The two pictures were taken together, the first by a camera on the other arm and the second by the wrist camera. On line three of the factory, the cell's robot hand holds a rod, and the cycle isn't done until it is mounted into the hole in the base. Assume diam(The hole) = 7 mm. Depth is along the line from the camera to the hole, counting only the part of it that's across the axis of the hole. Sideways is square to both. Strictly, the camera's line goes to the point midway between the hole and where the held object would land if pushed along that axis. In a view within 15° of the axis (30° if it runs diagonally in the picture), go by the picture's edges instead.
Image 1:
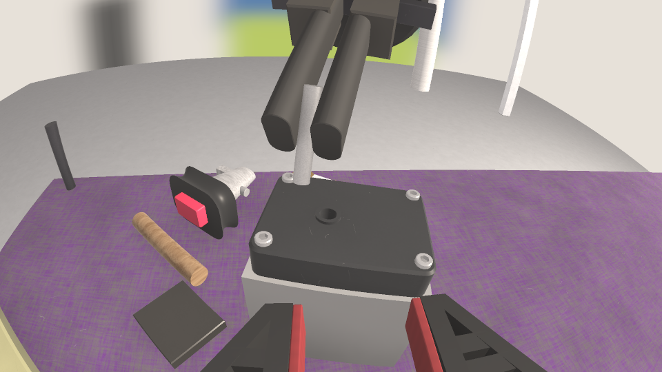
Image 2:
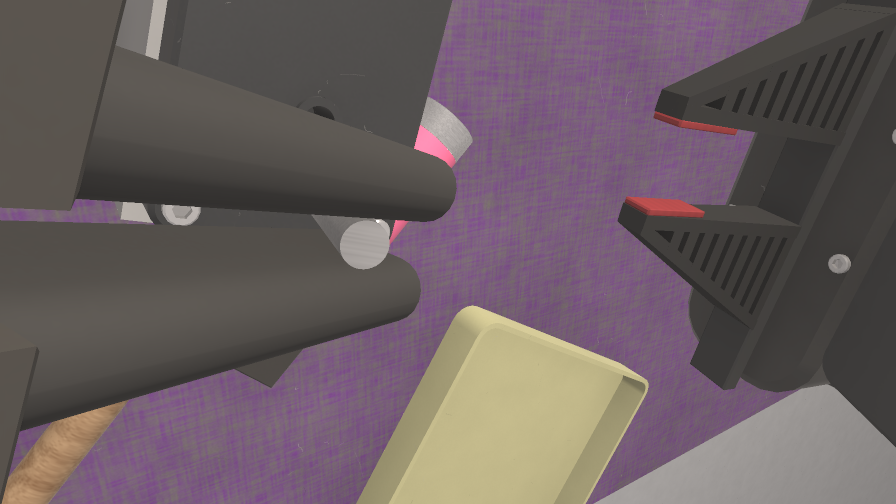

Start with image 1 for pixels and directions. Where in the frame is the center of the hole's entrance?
[328, 213]
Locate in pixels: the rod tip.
[301, 181]
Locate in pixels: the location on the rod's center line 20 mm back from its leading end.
[307, 131]
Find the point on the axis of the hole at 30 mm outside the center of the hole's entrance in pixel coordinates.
[335, 147]
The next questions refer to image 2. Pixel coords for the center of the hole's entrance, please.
[318, 123]
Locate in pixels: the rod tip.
[318, 193]
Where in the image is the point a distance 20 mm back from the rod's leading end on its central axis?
[339, 216]
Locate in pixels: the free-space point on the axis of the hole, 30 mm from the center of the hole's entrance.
[385, 153]
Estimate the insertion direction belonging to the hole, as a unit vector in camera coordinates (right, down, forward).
[-0.54, -0.33, 0.78]
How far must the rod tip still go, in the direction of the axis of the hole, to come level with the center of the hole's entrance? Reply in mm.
12 mm
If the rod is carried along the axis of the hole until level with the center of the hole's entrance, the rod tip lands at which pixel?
[296, 178]
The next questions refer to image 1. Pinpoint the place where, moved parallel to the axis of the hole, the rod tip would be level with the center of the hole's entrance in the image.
[300, 206]
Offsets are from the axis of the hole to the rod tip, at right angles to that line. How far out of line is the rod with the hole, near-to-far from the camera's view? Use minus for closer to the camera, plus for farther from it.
+3 mm
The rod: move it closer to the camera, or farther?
Closer
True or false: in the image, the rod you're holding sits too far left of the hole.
True
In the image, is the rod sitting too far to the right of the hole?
No
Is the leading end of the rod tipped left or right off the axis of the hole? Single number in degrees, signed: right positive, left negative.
-3
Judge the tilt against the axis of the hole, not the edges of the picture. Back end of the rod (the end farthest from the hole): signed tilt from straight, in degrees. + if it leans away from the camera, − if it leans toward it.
12°
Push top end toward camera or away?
toward
